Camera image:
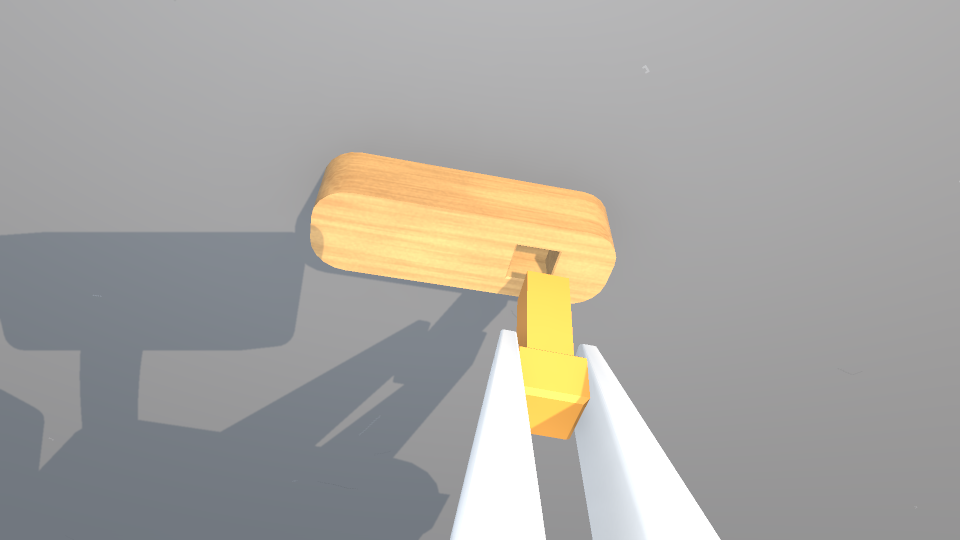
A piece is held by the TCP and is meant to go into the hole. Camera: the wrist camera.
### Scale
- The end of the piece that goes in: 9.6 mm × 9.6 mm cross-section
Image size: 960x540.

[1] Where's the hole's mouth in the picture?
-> (532, 265)
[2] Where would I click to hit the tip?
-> (542, 287)
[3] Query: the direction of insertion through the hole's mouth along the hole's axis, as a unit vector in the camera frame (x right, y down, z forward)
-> [0.00, -0.67, 0.74]
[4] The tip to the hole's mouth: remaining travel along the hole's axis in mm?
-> 3.0 mm
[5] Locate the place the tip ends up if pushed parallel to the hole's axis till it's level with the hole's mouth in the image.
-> (541, 278)
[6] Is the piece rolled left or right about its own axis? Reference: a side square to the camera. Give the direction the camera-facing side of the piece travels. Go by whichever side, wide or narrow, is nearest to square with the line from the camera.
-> Right
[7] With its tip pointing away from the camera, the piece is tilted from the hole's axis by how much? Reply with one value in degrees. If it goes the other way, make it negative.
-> 2
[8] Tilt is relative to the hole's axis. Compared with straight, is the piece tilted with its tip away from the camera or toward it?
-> It's tilted with its tip away from the camera.
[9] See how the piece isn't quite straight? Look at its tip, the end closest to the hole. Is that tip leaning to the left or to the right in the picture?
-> Right
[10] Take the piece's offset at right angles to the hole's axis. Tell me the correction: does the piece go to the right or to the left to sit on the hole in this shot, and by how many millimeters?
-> To the left, 1.8 millimeters
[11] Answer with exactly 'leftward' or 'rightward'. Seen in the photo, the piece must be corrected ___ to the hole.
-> leftward
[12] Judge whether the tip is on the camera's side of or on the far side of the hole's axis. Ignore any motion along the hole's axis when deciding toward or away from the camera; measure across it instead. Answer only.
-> Far side
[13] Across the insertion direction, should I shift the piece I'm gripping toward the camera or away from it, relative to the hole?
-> I should shift it toward the camera.
